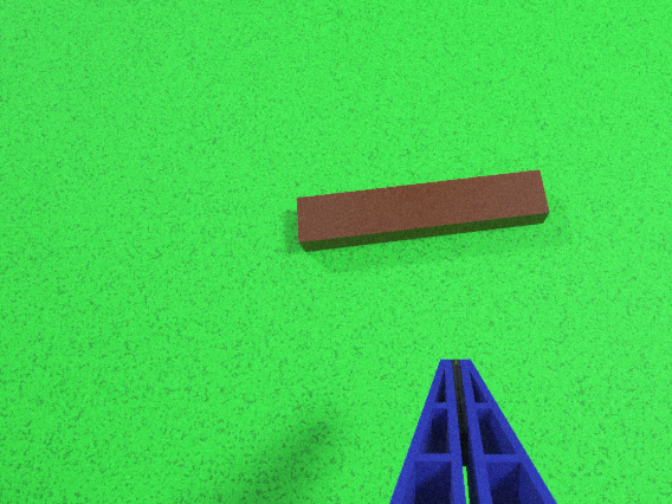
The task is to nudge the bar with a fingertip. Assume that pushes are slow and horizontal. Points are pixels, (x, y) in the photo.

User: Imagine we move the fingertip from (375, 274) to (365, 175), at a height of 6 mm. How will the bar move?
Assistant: It slides, and turns clockwise by about 35° (seen from above).
